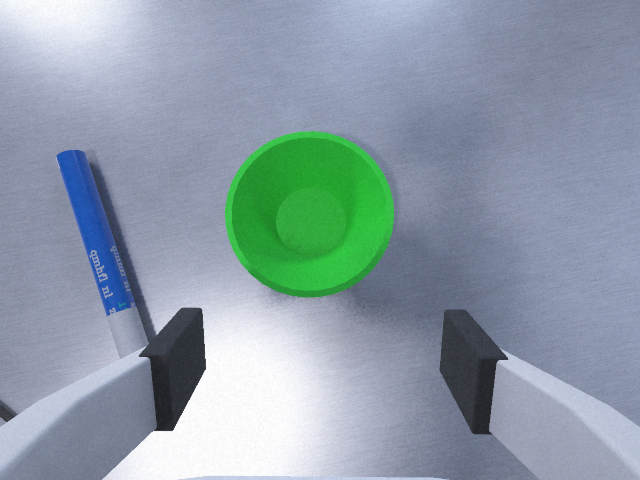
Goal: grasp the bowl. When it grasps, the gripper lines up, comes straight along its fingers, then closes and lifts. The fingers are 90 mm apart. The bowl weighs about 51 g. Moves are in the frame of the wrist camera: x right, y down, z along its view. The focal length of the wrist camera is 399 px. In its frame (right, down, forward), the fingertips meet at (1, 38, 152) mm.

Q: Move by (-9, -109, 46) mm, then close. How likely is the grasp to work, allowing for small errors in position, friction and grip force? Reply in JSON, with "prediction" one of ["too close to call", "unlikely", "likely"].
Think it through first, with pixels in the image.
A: Open fingertips: (213, 95) and (394, 96)
Their height above the table: 54 mm
Way in: clear.
Between the pads: nothing. They close 48 mm to the side of it.
Answer: {"prediction": "unlikely"}

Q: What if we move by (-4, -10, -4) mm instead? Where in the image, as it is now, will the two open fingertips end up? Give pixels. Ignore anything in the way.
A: (191, 316) and (435, 318)

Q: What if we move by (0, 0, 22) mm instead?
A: (219, 326) and (426, 328)

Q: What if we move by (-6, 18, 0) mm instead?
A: (190, 385) and (426, 387)

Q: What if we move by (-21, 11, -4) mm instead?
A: (145, 370) and (389, 372)

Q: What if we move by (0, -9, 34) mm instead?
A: (225, 301) and (419, 303)

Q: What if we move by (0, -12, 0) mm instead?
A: (204, 307) and (441, 309)

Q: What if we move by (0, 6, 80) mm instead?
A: (244, 315) and (399, 316)
